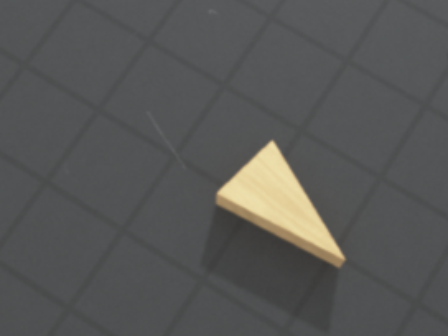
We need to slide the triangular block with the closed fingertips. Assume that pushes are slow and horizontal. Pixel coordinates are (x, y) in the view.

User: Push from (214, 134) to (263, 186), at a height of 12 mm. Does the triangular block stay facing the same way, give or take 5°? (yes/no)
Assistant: yes
